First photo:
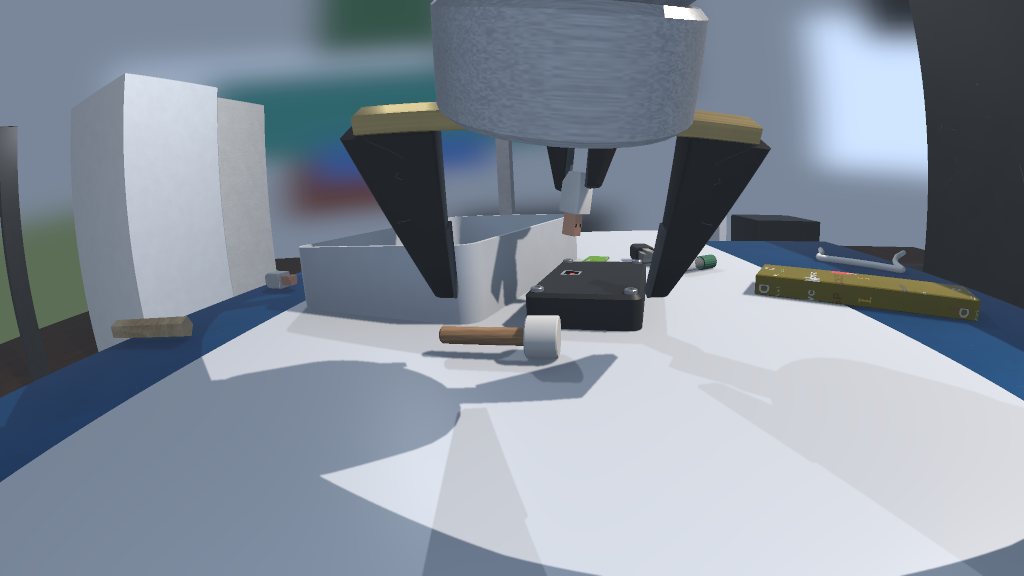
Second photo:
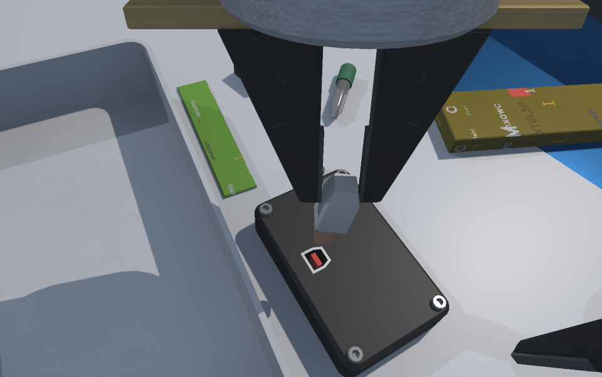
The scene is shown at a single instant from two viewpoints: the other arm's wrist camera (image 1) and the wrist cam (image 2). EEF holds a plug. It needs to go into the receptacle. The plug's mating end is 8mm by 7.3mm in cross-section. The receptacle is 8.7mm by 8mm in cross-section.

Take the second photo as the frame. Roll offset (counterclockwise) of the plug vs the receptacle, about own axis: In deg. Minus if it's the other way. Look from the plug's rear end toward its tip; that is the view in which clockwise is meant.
-30

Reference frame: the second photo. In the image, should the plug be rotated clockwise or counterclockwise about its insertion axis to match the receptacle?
counterclockwise

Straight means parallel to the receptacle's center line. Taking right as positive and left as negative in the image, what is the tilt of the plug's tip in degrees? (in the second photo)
-7°

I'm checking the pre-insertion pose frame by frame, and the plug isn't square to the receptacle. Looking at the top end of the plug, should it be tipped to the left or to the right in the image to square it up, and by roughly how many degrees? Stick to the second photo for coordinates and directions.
To the left, about 7°

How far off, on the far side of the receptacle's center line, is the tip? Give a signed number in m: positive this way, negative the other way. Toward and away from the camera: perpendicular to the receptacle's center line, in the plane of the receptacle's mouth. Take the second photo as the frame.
0.0005

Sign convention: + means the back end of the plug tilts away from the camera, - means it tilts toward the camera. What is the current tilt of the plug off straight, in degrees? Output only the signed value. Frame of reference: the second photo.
+6

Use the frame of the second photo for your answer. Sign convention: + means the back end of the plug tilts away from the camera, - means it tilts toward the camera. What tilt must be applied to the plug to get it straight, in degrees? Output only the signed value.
-6
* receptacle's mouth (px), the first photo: (571, 272)
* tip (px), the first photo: (571, 234)
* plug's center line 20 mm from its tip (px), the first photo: (576, 198)
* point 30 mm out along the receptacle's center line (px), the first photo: (570, 218)
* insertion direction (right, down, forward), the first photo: [0.05, 0.97, 0.22]
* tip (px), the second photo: (322, 235)
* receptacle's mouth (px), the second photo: (316, 258)
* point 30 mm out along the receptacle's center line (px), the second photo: (323, 225)
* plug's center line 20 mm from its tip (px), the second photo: (335, 207)
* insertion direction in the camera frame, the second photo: [-0.06, 0.56, 0.83]
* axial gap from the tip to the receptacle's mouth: 0.0209 m
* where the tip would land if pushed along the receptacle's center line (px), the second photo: (317, 257)
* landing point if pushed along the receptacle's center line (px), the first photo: (572, 272)
